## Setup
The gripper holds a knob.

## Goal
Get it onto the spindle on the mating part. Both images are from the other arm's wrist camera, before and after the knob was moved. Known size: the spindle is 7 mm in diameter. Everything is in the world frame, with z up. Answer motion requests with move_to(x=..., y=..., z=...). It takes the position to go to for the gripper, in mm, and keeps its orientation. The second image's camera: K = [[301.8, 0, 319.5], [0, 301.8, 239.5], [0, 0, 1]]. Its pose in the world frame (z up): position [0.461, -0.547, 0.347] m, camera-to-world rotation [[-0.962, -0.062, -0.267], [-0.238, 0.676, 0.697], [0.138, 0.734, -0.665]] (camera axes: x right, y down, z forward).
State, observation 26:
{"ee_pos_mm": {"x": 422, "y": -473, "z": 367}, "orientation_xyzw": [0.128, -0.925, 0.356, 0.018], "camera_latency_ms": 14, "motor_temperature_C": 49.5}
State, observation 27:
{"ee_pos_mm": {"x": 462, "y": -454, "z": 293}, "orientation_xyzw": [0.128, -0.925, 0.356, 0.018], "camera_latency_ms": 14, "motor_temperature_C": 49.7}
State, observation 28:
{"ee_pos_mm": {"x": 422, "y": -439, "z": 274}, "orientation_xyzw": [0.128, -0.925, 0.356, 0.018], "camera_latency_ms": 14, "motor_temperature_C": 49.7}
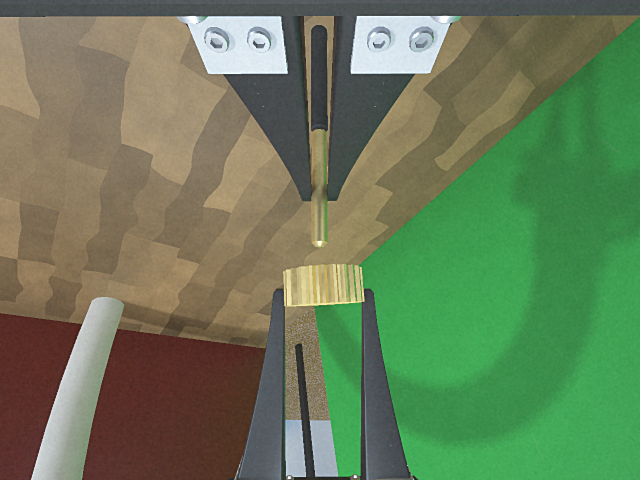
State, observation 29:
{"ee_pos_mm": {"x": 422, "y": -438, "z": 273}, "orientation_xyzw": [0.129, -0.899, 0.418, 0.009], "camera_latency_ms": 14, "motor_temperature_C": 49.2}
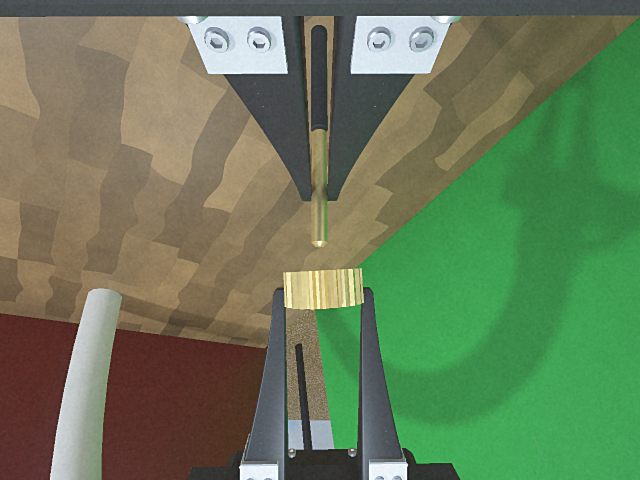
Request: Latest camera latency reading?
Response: 14 ms
